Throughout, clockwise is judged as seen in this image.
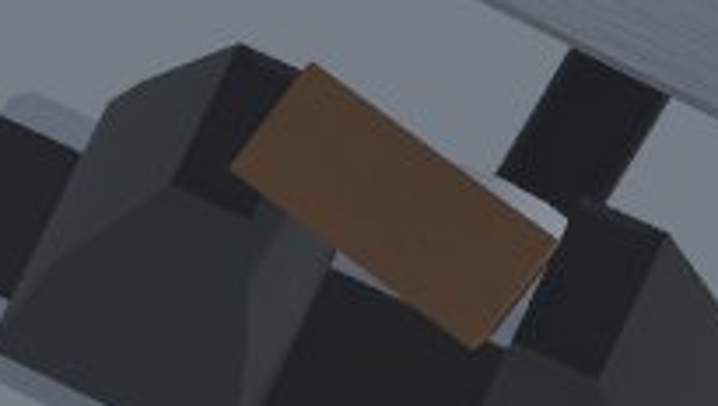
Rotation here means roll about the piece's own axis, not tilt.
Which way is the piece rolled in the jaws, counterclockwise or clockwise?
clockwise
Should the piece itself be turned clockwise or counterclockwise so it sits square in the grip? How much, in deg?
counterclockwise, 12°
